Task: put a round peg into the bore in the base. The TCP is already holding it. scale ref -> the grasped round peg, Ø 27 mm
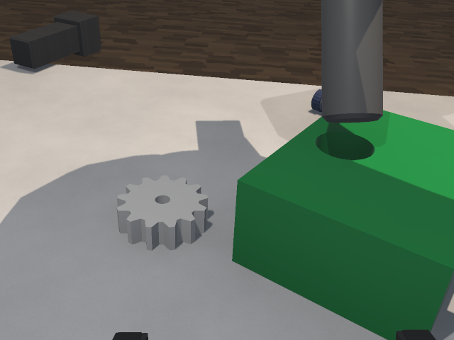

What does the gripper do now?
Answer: Tilt the round peg's top 11 deg to the right and 29 deg nearer to the camera, pivoting on its lower end. Shift the round peg 1 mm to the left. Then slide it straight in.
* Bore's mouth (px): [344, 145]
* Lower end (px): [352, 120]
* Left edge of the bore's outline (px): [315, 140]
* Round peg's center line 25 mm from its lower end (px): [351, 65]
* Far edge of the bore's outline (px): [347, 132]
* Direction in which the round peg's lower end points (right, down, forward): [0.01, 1.00, 0.01]
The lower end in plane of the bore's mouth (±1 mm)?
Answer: No
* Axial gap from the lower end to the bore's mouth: 13 mm
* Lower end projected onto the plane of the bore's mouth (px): [347, 145]
